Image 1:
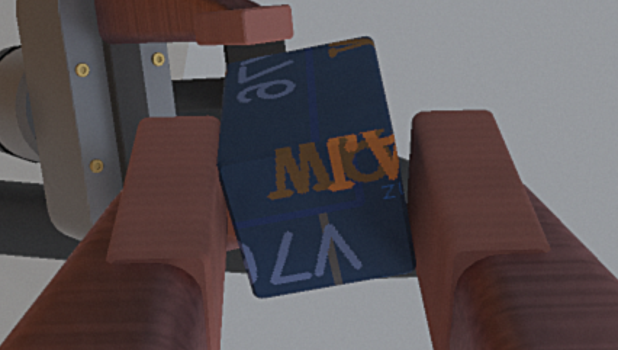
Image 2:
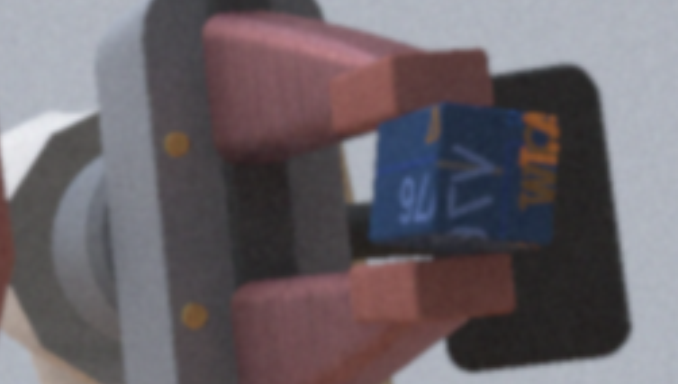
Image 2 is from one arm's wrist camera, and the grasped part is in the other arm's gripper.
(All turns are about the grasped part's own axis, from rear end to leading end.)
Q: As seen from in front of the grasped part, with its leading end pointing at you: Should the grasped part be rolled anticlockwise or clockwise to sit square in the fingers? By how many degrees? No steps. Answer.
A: Anticlockwise, 11.1 degrees

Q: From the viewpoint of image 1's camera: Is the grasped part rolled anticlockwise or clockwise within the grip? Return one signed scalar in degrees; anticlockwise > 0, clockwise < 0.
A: +11.1

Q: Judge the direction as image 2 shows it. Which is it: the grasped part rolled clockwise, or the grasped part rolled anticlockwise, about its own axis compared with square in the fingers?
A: Clockwise

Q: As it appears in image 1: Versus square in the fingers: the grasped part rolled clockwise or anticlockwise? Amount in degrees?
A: Anticlockwise, 11.1 degrees
